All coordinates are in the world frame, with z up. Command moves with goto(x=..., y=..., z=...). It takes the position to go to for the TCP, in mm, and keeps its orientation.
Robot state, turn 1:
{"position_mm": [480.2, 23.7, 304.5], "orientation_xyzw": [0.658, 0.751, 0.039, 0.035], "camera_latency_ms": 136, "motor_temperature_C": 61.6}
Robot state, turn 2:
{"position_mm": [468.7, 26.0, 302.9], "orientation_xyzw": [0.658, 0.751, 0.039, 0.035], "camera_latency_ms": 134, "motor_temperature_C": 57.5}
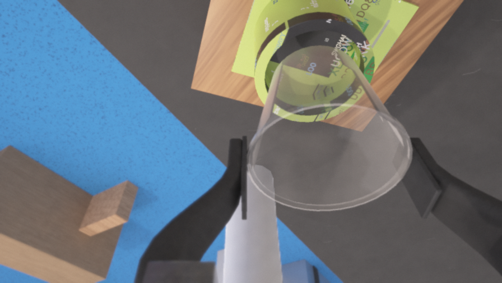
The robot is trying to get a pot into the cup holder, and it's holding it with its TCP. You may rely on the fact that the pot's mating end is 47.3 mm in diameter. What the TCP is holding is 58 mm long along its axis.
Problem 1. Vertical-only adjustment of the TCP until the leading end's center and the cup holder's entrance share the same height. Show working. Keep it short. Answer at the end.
Now at [468.7, 26.0, 302.9]
Move by [0.0, 0.0, -19.6]
x: 468.7 + 0.0 = 468.7
y: 26.0 + 0.0 = 26.0
z: 302.9 - 19.6 = 283.3
So: goto(x=468.7, y=26.0, z=283.3)
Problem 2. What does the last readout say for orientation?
[0.658, 0.751, 0.039, 0.035]
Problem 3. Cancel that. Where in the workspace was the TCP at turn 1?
[480.2, 23.7, 304.5]
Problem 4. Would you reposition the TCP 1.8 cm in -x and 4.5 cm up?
goto(x=450.7, y=26.0, z=347.9)
